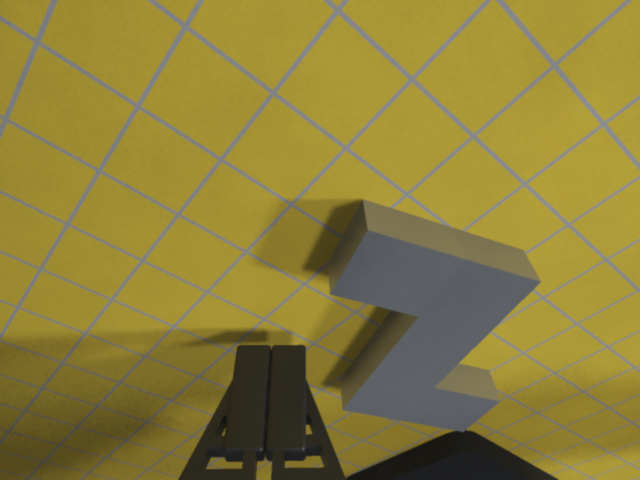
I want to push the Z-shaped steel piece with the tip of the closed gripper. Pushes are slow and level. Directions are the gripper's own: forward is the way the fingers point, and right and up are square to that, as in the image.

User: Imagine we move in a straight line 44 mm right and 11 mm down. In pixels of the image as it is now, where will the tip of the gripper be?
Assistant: (406, 370)

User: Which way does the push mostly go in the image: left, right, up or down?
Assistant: right

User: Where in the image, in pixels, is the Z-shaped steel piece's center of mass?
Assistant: (423, 338)

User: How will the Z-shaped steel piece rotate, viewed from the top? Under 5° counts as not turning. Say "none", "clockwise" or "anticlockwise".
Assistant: anticlockwise
